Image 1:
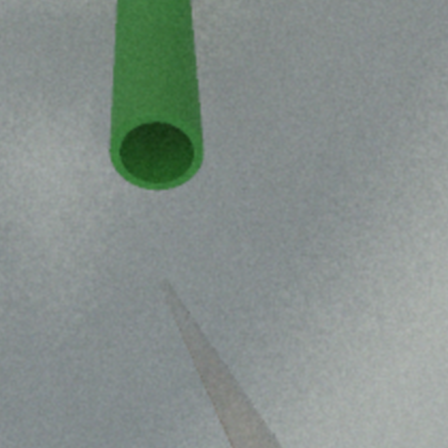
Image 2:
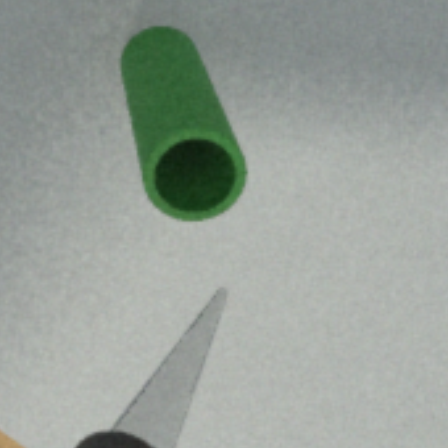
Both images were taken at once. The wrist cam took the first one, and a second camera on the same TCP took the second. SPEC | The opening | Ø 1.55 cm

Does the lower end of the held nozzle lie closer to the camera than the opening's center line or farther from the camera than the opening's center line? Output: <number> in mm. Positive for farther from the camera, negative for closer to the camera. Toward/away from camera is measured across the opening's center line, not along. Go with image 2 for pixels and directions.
1.3
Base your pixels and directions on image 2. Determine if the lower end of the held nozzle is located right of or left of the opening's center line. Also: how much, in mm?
Left, 1.2 mm
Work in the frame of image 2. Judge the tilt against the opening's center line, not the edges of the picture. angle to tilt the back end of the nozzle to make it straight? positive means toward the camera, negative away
-11°
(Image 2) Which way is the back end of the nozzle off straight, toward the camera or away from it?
Toward the camera, by 11°.
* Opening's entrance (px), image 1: x=157, y=153
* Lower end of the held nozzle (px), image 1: x=163, y=282
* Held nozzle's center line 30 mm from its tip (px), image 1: x=235, y=410
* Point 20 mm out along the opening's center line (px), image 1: x=158, y=211
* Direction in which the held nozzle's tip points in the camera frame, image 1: [-0.46, -0.65, 0.60]
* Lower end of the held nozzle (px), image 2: x=222, y=293
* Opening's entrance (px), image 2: x=194, y=175
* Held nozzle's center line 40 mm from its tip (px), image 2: x=156, y=415
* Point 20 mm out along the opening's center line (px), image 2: x=209, y=221
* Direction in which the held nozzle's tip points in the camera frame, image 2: [0.42, -0.25, 0.87]
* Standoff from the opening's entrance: 42.4 mm
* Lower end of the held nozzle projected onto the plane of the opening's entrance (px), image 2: x=190, y=183
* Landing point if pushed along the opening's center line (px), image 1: x=159, y=146
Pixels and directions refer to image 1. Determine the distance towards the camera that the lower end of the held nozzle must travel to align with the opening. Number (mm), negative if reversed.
-1.7
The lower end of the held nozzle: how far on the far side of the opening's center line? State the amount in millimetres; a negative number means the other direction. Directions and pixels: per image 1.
-1.7
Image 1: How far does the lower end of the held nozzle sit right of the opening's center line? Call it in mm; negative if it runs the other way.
0.6
